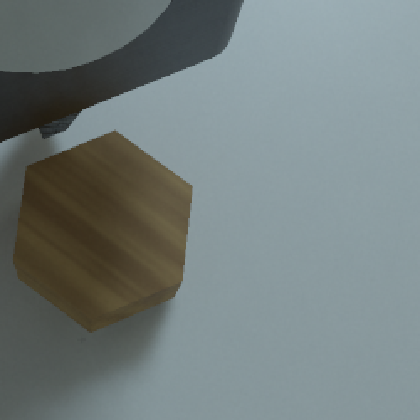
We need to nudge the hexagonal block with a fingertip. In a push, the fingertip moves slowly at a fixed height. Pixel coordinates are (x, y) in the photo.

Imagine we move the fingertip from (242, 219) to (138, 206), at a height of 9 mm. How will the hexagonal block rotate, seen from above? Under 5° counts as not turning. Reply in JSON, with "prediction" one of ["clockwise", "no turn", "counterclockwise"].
{"prediction": "counterclockwise"}
